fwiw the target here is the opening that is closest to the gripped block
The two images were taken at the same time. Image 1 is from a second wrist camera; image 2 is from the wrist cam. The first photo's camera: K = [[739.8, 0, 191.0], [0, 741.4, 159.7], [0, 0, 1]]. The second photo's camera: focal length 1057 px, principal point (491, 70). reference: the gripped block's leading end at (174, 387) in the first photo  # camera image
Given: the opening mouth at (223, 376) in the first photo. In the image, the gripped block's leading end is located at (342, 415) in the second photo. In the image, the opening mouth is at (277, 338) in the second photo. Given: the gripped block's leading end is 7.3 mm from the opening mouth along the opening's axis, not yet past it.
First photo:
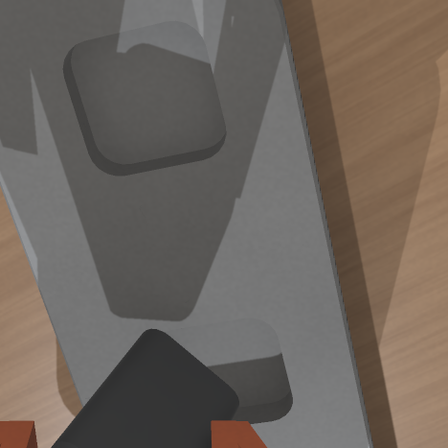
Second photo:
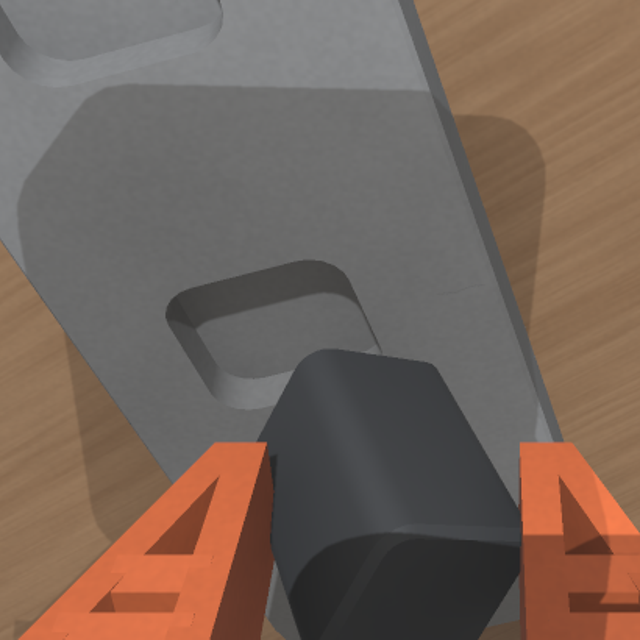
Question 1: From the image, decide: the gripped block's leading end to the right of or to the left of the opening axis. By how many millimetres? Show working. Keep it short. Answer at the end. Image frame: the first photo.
Leading end at (174, 387), opening at (223, 376)
Gap along the axis ≈ 7.3 mm
Pushed straight in, it lands at (179, 354)
Its miss has a component of 45.8 px to the left
Scale that way ≈ 6.8 px/mm
Offset = 45.8 / 6.8 = 6.7 mm
Answer: Left, 6.7 mm
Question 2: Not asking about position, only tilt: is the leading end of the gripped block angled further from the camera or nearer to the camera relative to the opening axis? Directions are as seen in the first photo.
Nearer
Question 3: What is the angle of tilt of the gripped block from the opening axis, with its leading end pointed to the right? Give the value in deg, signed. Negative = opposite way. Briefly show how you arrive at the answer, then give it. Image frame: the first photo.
Leading end at (174, 387)
10 mm back along its center line: (139, 439)
If it were straight, that would be at (164, 440)
The difference has a component of 26.3 px to the left
At about 7.94 px/mm, that's 26.3 / 7.94 = 3.3 mm
Its tail end leans asin(3.3 / 10) = 19° that way, so its leading end points to the right
Answer: 19
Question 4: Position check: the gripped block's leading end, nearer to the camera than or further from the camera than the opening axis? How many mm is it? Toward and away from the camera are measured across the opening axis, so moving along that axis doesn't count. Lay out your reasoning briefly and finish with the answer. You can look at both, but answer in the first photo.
The first photo: leading end at (174, 387), opening at (223, 376)
The second photo: leading end at (342, 415), opening at (277, 338)
Let g be the gap along the axis, d the offset away from the first photo's camera, and s the offset to the right in the first photo
s ≈ -6.7 mm
In the first photo it looks 2.1 mm out along the axis: 0.62 g + 0.78 d + 0.04 s = 2.1
In the second photo it looks 6.9 mm out along the axis: 0.74 g - 0.68 d + 0.05 s = 6.9
Solving: g = 7.3 mm, d = -2.7 mm
Answer: Nearer, 2.7 mm
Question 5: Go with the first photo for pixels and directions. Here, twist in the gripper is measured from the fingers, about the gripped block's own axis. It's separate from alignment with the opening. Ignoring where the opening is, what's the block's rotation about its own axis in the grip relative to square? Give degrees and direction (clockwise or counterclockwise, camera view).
31° clockwise
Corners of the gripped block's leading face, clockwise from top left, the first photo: (156, 324), (241, 396), (190, 445), (112, 379)
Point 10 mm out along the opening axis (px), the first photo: (219, 424)
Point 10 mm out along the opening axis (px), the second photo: (269, 419)
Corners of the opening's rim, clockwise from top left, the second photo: (151, 298), (335, 251), (393, 375), (225, 416)
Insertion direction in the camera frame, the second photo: [-0.09, -0.55, 0.83]
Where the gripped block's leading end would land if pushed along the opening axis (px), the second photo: (344, 357)
